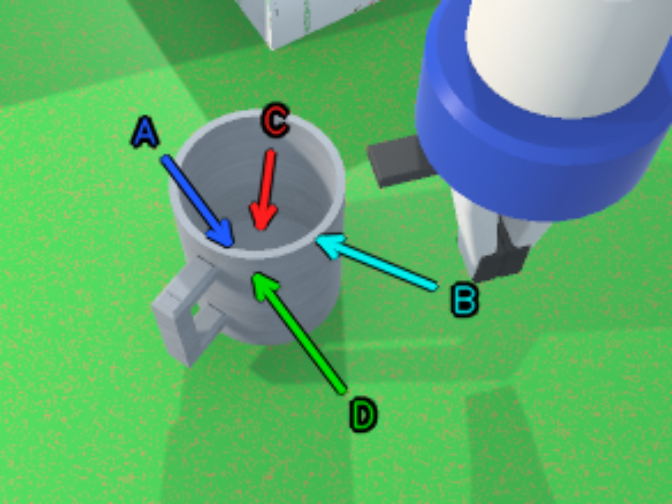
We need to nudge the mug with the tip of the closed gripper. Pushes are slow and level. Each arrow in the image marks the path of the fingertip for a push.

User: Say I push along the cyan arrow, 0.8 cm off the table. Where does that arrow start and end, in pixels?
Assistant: From [433, 286] to [320, 240]

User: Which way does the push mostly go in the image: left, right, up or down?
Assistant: left

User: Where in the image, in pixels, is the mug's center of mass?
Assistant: [254, 250]

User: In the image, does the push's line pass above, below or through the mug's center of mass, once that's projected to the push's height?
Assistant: Above it

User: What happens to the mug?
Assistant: It slides, and turns counterclockwise by about 35° (seen from above).
